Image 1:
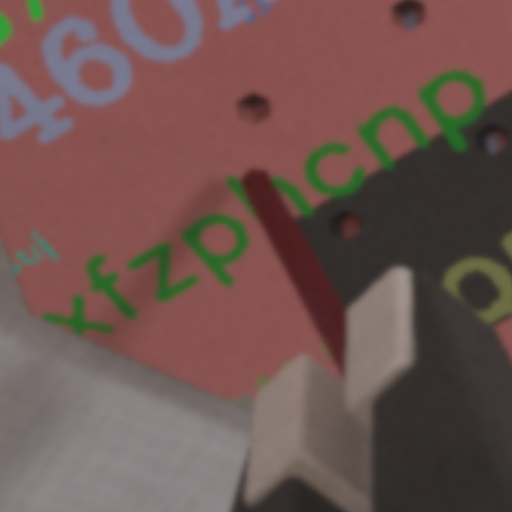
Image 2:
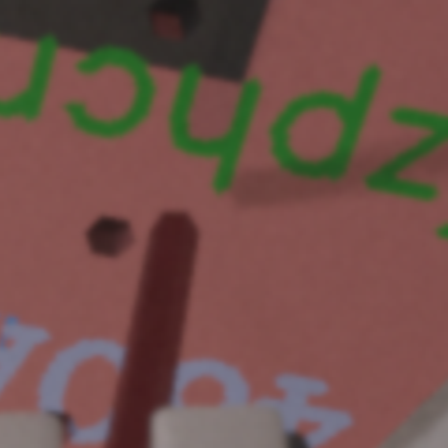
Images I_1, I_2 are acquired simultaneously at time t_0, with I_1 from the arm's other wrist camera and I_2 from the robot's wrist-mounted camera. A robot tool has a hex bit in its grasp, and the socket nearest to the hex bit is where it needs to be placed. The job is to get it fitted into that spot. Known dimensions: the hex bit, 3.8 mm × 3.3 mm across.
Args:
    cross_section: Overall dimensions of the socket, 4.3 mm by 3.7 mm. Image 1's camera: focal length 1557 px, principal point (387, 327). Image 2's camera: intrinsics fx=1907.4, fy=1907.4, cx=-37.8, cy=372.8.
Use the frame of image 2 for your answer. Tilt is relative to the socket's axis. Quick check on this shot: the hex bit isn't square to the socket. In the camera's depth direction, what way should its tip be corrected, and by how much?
Toward the camera, 7.2°
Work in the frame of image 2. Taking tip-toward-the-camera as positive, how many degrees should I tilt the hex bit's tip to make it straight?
7.2 degrees
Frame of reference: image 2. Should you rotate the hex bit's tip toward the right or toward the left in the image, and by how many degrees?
Toward the left, 7.6°
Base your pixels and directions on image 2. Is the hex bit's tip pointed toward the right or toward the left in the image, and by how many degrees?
Toward the right, 7.6°
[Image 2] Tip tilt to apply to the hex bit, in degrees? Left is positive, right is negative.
+7.6°
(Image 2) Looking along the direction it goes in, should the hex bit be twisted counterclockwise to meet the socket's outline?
No.
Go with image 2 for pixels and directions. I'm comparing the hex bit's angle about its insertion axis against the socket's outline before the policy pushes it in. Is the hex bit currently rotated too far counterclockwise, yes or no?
Yes.
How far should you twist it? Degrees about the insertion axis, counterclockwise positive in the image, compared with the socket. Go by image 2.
-15.1
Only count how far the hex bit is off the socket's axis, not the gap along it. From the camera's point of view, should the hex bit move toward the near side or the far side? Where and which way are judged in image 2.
Toward the far side.
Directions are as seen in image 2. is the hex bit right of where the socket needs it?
yes
